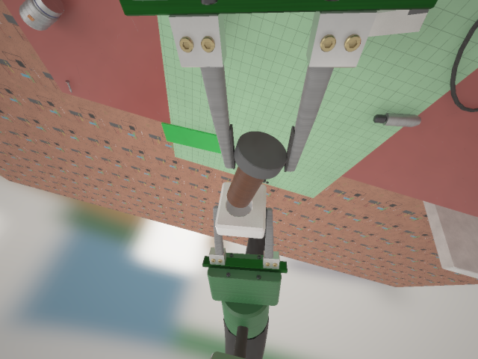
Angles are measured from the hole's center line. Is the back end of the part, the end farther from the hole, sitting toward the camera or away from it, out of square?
Toward the camera
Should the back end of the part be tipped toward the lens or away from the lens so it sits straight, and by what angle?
Away from the lens, 1.9°
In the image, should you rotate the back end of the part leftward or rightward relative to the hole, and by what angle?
Leftward, 16.2°
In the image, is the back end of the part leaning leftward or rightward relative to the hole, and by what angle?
Rightward, 16.2°
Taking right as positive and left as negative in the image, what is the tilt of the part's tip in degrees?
-16.2°
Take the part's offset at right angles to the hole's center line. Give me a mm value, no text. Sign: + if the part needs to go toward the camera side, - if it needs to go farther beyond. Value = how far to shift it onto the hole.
-2.3
